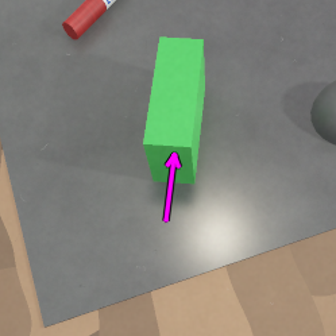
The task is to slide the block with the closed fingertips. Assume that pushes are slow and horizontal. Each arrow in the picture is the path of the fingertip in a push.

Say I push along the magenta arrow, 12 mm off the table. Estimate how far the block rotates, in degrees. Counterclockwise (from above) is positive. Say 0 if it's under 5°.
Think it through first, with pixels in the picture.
The push goes from (166, 220) to (174, 154).
In the picture, it goes mostly up.
The center of mass is at (177, 112). Projected to the push's height, it's at (179, 122).
The push's line passes through the center of mass.
Pushing up, through the center of mass, slides it with almost no turn.
Answer: 0
